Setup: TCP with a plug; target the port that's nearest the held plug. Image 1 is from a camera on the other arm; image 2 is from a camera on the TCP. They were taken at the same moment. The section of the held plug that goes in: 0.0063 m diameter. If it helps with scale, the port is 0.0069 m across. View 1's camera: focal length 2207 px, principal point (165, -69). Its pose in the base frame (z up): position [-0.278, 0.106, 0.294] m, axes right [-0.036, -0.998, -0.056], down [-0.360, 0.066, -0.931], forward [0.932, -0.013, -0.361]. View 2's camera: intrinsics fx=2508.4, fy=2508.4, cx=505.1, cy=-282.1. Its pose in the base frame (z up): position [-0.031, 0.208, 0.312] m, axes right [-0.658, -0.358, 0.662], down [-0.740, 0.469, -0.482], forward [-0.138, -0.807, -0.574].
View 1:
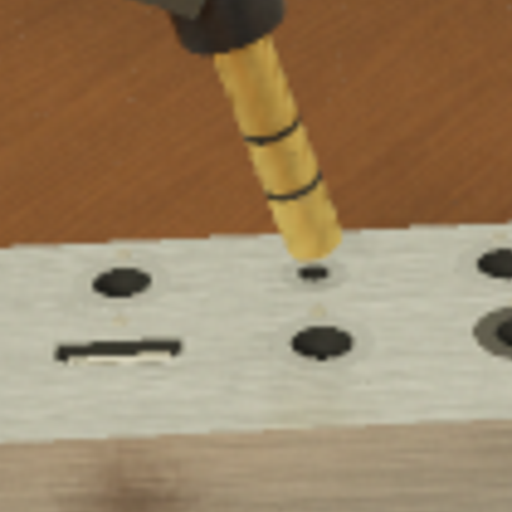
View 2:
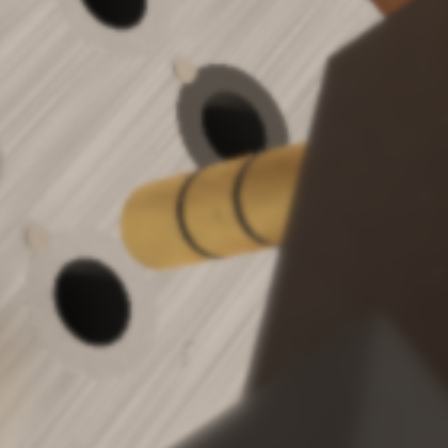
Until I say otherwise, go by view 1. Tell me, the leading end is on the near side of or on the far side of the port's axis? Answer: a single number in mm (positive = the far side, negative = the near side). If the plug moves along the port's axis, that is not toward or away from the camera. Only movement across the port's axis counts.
2
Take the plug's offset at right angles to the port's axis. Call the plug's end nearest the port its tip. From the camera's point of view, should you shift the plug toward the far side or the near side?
The near side
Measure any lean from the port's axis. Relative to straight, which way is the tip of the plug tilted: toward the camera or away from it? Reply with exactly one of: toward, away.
away
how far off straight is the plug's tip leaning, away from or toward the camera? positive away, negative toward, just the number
+7°
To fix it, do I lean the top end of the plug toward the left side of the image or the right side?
Right side
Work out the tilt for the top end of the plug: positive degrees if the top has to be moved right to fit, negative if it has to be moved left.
+15°
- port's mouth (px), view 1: (322, 343)
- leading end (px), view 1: (317, 248)
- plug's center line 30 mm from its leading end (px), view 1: (232, 22)
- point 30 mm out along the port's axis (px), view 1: (313, 96)
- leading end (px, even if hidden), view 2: (152, 227)
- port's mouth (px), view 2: (92, 302)
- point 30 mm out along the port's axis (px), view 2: (344, 147)
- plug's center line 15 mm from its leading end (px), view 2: (261, 201)
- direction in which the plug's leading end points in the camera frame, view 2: [-0.60, 0.27, 0.76]
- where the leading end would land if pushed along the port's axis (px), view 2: (70, 278)
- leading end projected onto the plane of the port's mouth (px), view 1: (320, 331)
